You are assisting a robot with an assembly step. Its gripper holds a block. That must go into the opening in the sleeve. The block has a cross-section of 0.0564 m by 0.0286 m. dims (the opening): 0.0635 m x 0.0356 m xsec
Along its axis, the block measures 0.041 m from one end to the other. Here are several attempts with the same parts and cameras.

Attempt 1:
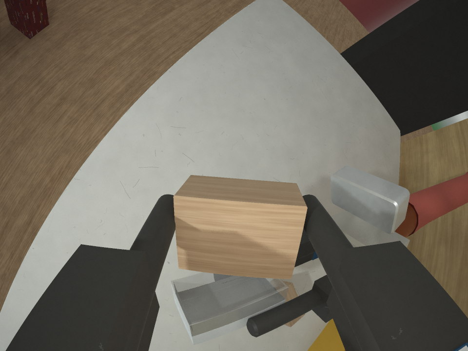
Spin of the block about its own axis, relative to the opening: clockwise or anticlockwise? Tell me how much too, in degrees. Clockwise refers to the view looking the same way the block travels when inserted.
32 deg clockwise

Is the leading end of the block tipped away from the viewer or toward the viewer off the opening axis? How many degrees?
1 deg toward

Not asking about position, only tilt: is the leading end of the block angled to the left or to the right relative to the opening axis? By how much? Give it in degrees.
2 deg left

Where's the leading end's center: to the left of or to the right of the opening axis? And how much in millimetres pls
4.4 mm right

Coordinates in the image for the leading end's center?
(236,258)

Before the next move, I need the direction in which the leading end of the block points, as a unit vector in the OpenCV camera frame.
[-0.05, 0.95, 0.32]

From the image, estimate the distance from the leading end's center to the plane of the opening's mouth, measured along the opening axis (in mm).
29.8

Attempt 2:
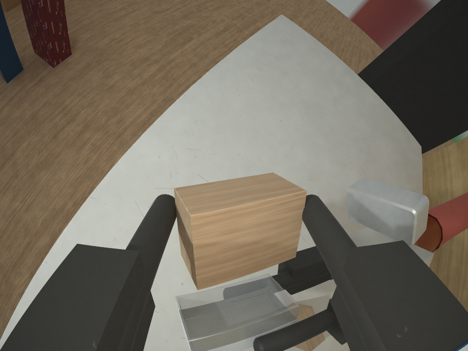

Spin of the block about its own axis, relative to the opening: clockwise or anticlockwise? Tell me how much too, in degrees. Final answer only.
4 deg anticlockwise

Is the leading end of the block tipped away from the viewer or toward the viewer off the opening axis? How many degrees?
7 deg away

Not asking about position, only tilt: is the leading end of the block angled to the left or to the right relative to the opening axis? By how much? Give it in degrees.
3 deg left

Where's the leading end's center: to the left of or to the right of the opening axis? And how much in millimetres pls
2.8 mm right

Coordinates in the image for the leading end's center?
(238,258)

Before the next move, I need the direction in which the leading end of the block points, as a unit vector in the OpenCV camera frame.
[-0.02, 0.94, 0.34]

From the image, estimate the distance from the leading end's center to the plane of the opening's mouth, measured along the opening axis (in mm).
31.8

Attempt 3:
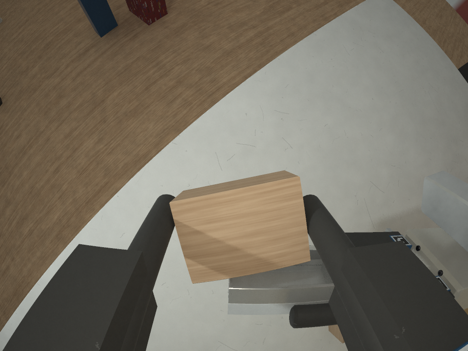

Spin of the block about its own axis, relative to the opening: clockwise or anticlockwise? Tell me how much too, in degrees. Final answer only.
2 deg anticlockwise

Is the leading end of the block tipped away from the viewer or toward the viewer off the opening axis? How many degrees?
11 deg toward

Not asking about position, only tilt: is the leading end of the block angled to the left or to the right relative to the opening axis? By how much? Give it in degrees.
16 deg right

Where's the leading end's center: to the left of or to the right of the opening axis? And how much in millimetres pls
20.3 mm left

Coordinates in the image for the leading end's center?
(249,261)

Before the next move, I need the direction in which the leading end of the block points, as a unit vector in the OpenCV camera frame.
[0.20, 0.97, 0.11]

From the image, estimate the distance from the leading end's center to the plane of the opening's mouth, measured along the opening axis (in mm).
12.3

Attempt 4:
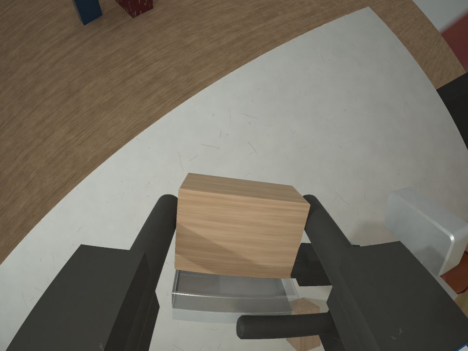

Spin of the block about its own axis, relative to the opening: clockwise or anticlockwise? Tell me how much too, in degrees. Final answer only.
3 deg clockwise

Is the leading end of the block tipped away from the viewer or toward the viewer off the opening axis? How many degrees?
5 deg toward

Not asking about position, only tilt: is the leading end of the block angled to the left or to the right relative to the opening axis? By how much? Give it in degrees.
1 deg right

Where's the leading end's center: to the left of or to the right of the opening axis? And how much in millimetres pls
3.1 mm left

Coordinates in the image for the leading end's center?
(232,259)

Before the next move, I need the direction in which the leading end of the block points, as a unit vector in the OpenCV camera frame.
[-0.14, 0.96, 0.24]

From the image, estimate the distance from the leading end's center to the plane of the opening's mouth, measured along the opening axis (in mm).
11.5

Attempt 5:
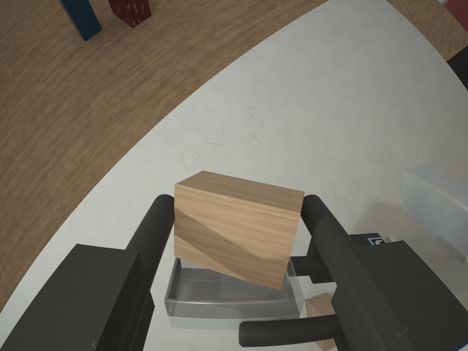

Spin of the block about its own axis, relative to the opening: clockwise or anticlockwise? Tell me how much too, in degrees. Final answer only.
21 deg clockwise

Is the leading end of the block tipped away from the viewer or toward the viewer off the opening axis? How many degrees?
3 deg toward

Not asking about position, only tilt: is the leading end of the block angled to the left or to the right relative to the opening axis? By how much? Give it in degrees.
5 deg left

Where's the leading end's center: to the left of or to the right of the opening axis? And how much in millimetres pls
0.4 mm left

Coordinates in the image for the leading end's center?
(233,259)

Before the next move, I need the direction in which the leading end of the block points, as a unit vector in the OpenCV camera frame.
[-0.11, 0.95, 0.28]

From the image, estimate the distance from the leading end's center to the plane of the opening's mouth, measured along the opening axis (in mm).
4.9

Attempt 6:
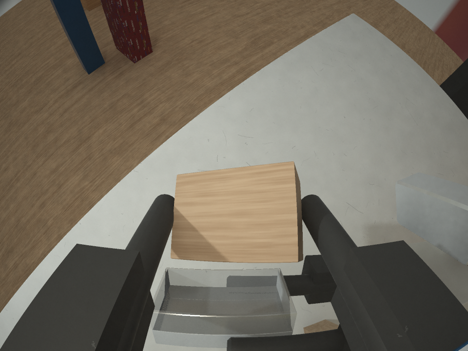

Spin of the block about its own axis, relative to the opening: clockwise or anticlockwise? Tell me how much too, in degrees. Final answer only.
22 deg clockwise

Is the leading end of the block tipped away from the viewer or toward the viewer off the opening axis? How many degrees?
30 deg toward

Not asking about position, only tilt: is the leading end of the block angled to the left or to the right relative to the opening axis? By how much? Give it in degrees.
1 deg left

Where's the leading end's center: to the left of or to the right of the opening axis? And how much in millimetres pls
8.0 mm right

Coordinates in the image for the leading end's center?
(239,261)

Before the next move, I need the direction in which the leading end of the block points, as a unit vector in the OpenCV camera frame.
[-0.02, 0.94, -0.33]

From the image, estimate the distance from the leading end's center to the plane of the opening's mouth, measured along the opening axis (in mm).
18.0

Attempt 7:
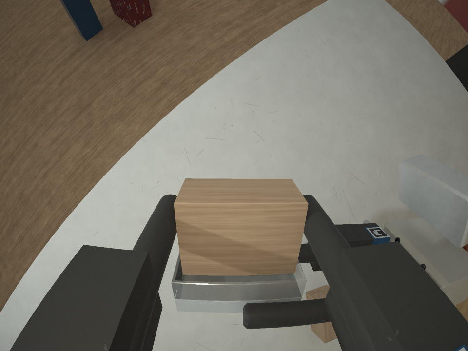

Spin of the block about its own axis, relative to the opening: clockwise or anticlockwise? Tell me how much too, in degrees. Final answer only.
0 deg

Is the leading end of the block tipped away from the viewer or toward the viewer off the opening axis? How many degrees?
0 deg

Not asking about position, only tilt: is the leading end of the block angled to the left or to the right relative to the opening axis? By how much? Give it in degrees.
0 deg

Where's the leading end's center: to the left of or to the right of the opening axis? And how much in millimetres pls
0.0 mm

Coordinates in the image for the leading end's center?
(238,258)

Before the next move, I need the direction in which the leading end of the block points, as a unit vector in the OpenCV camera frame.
[-0.02, 0.94, 0.34]

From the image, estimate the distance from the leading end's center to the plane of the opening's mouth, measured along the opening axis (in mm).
0.5

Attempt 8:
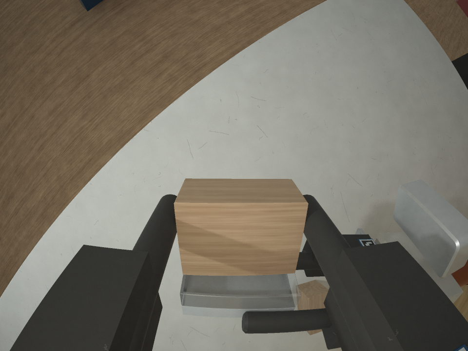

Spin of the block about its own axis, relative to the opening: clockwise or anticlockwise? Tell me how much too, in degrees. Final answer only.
0 deg

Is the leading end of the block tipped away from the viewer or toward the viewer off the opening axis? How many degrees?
6 deg toward

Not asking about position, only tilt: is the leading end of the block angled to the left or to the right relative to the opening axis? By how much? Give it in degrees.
4 deg right

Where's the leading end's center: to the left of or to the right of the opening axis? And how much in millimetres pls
2.3 mm left

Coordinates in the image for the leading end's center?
(238,258)

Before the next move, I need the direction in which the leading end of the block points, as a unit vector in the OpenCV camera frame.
[-0.02, 0.94, 0.34]

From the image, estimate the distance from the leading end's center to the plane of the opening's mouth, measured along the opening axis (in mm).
14.3
